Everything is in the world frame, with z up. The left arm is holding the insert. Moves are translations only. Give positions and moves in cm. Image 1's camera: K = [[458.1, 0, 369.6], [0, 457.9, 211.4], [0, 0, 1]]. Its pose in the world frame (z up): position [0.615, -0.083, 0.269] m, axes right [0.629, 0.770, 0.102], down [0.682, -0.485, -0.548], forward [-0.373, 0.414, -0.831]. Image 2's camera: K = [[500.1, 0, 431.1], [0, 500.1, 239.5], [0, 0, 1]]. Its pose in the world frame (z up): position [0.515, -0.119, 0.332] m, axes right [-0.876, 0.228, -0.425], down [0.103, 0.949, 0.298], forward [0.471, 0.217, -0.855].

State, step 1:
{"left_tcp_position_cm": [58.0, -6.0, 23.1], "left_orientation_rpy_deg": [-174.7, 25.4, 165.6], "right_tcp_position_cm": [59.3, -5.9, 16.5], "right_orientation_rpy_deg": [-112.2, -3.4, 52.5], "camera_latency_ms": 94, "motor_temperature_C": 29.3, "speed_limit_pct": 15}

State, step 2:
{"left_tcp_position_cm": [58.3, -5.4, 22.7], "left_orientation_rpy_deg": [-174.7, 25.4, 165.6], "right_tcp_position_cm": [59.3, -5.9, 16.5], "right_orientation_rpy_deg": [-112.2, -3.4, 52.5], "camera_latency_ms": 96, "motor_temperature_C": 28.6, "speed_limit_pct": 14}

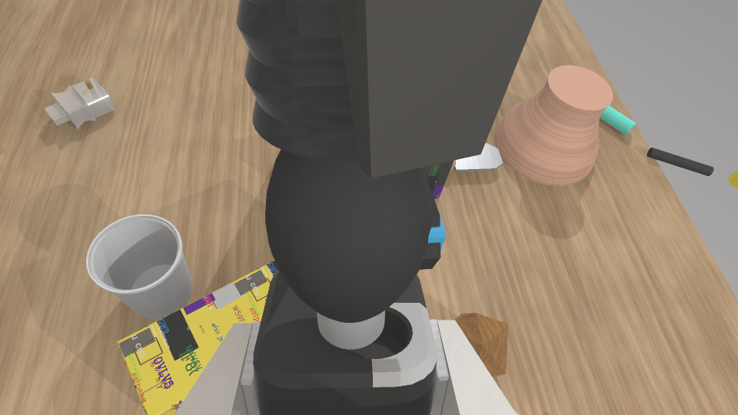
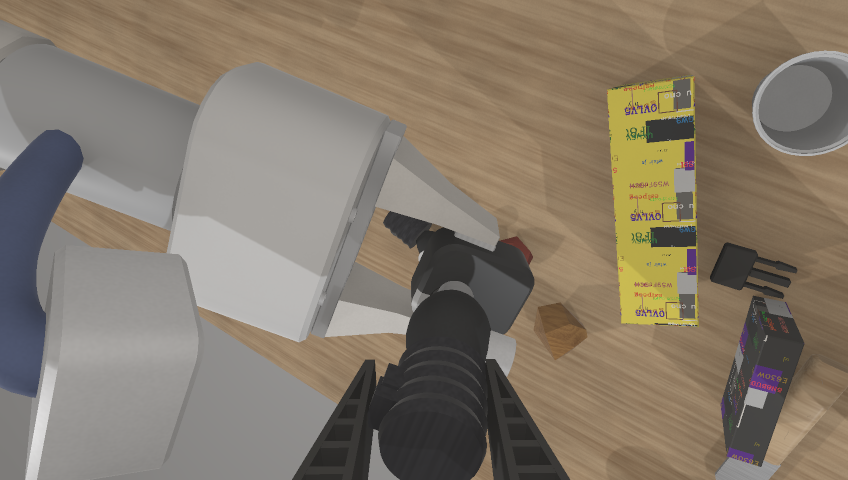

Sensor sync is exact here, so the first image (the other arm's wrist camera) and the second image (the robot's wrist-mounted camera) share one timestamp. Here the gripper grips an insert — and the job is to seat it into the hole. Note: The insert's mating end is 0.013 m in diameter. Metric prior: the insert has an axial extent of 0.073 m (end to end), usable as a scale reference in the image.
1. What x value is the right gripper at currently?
59.3

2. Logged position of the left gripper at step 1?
[58.0, -6.0, 23.1]
